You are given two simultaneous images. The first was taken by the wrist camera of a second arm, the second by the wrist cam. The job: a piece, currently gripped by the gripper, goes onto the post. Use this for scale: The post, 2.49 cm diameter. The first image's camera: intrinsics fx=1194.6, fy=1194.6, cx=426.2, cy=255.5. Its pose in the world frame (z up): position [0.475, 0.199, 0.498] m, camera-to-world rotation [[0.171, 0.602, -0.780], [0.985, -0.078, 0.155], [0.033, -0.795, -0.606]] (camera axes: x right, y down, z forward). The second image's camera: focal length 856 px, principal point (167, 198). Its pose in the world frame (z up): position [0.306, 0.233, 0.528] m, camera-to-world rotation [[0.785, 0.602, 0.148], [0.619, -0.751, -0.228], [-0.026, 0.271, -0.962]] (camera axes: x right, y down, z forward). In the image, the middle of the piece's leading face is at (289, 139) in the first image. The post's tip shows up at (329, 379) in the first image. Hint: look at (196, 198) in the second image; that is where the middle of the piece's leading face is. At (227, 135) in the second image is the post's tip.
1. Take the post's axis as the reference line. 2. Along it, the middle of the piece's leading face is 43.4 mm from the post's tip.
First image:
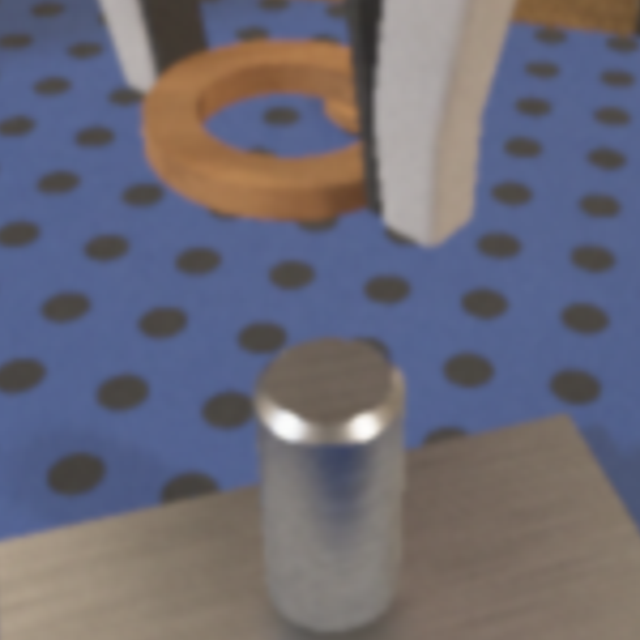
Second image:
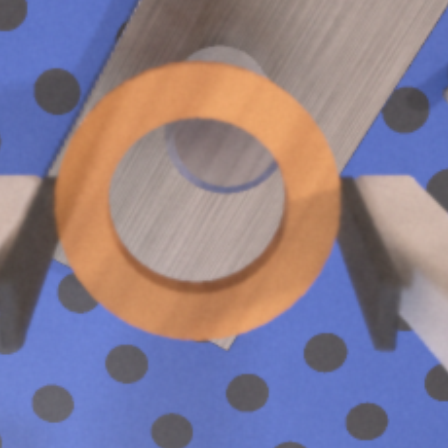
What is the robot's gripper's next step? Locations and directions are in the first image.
Tilt the piece's tail end 2° left, pivoting on its leading end. Move the piece 4.8 mm right and 4.2 mm towards the camera. Then slide it straight on.
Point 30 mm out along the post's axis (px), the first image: (325, 231)
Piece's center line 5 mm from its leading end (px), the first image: (289, 109)
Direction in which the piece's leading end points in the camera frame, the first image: [-0.07, 0.79, 0.61]
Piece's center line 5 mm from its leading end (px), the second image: (197, 207)
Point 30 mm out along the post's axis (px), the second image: (235, 172)
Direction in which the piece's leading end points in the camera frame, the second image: [0.00, -0.25, 0.97]
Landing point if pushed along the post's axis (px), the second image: (195, 138)
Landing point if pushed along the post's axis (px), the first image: (299, 363)
